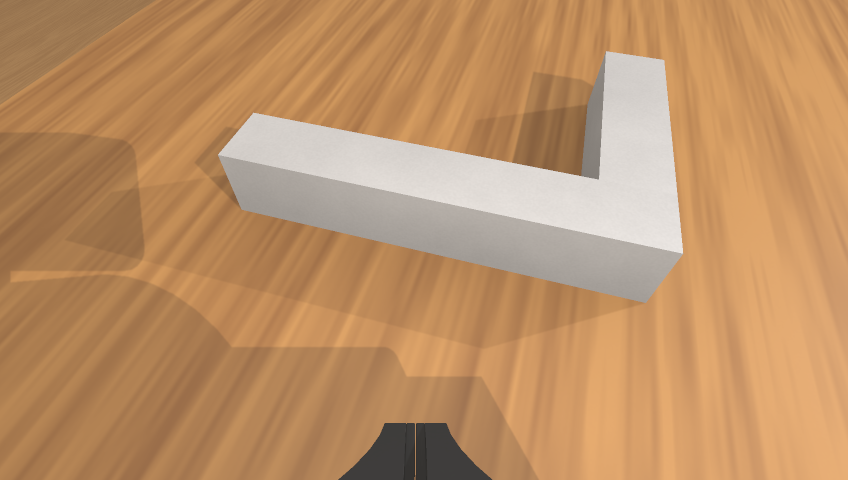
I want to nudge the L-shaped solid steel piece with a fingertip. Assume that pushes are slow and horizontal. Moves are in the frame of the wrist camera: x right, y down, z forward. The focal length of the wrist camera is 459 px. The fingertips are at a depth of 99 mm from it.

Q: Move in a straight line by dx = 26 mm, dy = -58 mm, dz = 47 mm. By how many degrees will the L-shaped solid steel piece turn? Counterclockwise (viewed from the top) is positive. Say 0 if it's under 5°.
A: 0

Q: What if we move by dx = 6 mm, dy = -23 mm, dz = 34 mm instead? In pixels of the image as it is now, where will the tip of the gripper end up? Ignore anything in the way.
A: (437, 309)

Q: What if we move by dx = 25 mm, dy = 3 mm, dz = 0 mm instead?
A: (533, 455)

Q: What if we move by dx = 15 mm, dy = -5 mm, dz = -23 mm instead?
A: (502, 466)
